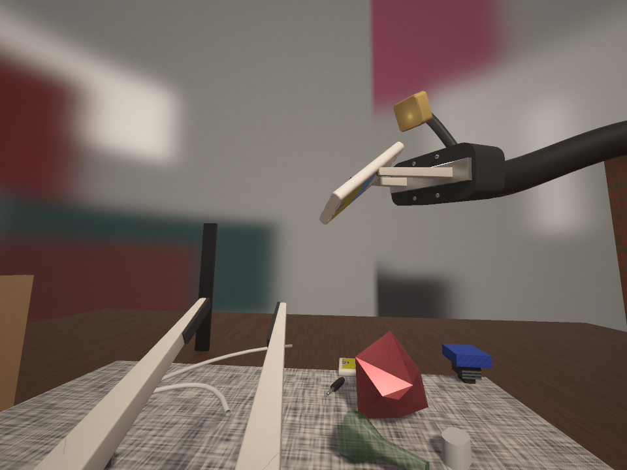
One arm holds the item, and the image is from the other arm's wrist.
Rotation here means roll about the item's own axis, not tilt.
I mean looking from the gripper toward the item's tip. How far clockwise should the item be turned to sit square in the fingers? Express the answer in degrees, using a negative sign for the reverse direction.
-27.0

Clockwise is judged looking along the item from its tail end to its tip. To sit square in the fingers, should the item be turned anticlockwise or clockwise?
Anticlockwise

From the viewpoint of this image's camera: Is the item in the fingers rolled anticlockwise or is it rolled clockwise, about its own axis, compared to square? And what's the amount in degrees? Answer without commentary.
Anticlockwise, 27.0°
